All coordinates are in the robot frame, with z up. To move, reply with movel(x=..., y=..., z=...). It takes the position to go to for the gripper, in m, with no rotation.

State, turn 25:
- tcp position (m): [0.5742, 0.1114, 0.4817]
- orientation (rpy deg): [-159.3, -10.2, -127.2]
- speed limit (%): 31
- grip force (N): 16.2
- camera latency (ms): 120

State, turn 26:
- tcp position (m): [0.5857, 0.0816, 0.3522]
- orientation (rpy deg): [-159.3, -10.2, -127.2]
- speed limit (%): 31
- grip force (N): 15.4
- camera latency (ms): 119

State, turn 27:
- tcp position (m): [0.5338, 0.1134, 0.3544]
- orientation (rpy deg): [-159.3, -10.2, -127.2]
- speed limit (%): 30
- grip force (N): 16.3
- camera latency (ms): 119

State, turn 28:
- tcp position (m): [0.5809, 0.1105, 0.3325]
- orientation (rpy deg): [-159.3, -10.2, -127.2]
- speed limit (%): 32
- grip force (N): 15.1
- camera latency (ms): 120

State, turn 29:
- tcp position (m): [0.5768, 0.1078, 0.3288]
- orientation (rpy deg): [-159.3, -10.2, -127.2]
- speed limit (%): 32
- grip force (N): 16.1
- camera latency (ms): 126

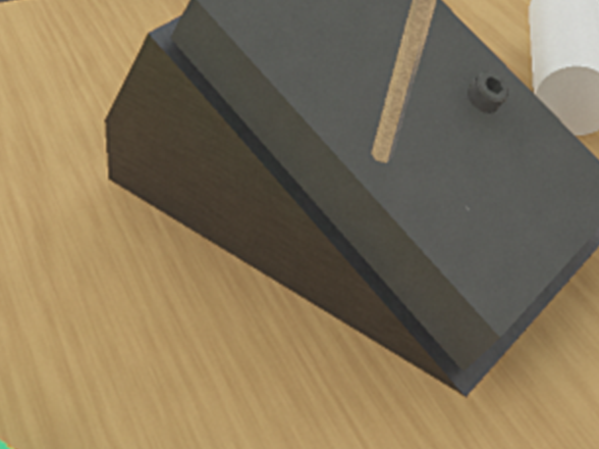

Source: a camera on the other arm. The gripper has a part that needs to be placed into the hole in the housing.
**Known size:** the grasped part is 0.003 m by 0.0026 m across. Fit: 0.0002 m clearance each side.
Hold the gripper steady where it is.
movel(x=0.5768, y=0.1078, z=0.3288)
